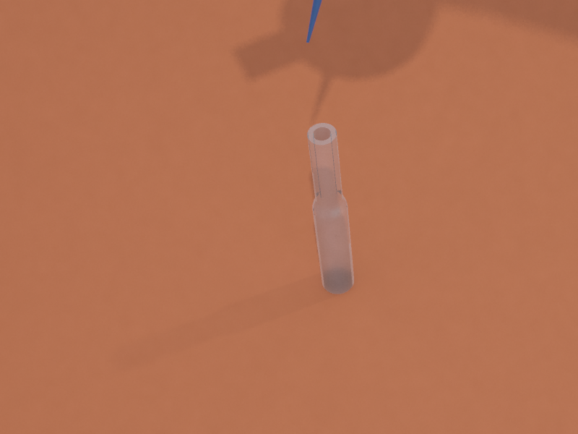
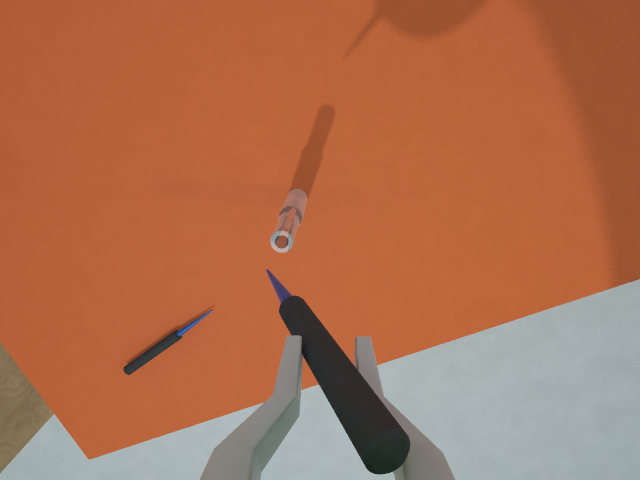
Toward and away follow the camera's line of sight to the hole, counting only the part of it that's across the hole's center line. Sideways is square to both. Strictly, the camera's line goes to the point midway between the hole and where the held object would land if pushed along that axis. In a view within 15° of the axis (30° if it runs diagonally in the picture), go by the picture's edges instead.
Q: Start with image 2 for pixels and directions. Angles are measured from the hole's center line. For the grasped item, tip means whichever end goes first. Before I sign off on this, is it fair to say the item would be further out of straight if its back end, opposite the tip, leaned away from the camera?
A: No
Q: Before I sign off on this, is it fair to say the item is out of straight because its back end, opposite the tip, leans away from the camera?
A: No
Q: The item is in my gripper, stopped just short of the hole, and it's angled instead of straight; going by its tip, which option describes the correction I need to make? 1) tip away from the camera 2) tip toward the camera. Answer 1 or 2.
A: 2
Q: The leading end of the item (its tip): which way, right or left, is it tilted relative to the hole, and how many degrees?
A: Left, 17°
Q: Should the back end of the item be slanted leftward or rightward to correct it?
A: It should be slanted leftward.
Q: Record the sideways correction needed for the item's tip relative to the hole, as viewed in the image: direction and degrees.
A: Right, 17°
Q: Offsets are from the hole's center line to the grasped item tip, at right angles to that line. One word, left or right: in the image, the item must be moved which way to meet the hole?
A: right
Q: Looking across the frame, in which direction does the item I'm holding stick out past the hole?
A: To the left.
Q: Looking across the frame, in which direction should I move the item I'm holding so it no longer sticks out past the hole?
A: To the right.
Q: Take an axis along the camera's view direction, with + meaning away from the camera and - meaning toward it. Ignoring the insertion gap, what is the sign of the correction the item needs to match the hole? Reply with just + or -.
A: +
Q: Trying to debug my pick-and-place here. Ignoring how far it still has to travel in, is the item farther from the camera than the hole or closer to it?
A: Closer
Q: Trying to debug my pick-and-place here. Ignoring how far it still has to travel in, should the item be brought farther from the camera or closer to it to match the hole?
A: Farther
